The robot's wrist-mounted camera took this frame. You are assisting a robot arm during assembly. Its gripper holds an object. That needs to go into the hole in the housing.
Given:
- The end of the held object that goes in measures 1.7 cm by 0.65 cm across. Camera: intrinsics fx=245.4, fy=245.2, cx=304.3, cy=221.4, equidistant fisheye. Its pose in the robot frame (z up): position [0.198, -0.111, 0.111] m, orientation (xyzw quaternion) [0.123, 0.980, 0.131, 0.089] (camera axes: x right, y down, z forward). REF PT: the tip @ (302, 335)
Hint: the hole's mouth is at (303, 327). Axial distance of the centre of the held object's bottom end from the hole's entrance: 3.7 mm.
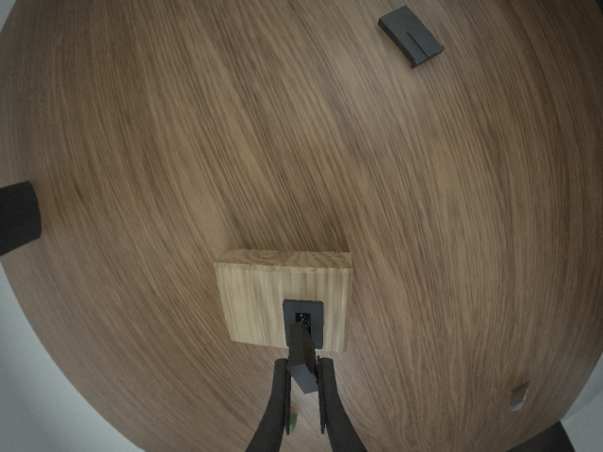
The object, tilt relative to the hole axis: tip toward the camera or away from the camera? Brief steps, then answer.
If it were straight, the object would be seen about 44° from end-on
It's seen about 41° from end-on
Its rear end leans 44 - 41 = 3° toward the camera, so its tip points away from the camera
Answer: Away

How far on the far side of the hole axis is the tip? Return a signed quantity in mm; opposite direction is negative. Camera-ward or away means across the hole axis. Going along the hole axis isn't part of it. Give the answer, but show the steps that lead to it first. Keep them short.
Tip at (302, 335), hole at (303, 327)
Gap along the axis ≈ 3.7 mm
Pushed straight in, it lands at (303, 330)
Its miss has a component of 2.5 px away from the camera
Scale that way ≈ 1.52 px/mm
Offset = 2.5 / 1.52 = 1.6 mm
Answer: 1.6

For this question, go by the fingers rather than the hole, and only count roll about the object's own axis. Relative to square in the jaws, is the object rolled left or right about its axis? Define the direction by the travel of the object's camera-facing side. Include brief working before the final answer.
Across its tip, its midline runs from (295, 337) to (309, 333)
Square in the fingers, that would run from (295, 335) to (309, 334)
So it's rolled about 20° left
Answer: Left

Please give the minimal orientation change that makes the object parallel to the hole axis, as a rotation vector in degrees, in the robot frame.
[1, 10, 0]

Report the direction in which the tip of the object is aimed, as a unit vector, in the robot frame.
[0.18, -0.02, -0.98]

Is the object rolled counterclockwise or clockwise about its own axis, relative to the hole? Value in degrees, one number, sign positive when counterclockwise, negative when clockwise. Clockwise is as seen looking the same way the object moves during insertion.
19

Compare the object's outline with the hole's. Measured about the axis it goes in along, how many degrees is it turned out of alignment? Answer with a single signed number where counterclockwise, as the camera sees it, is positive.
+19 degrees

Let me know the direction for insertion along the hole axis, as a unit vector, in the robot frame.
[0.00, 0.00, -1.00]
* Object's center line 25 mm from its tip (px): (304, 375)
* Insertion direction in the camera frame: [0.14, -0.28, 0.95]
